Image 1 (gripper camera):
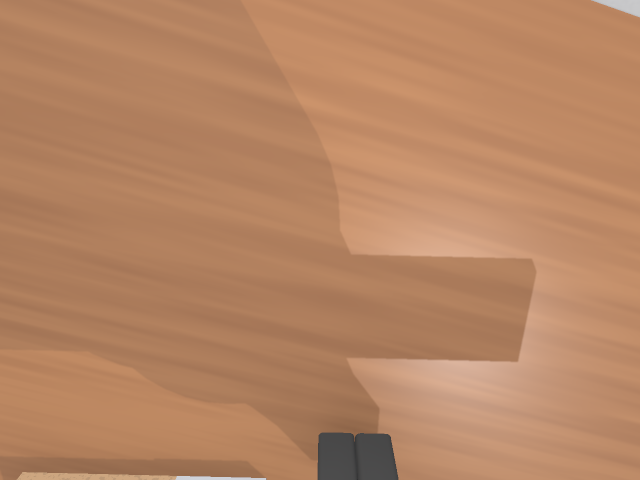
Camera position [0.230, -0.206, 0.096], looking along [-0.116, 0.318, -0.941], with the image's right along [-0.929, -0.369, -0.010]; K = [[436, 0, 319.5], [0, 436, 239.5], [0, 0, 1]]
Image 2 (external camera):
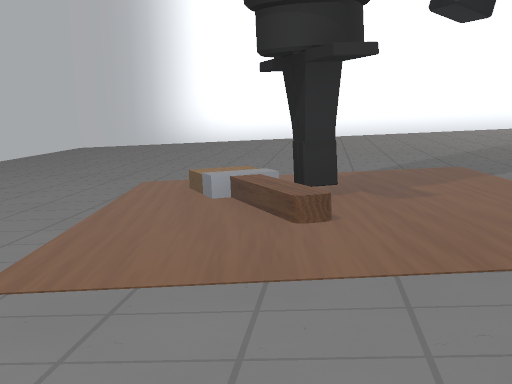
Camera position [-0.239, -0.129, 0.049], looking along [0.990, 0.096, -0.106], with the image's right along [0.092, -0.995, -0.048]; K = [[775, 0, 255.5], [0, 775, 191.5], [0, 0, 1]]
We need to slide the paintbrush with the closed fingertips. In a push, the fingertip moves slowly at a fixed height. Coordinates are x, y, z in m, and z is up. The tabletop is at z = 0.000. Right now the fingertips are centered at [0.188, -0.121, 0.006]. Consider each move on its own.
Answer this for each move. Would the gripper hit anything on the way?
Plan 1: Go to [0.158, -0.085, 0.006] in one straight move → Yes
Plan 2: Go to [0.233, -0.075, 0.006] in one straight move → Yes
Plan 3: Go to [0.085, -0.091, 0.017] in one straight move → Yes
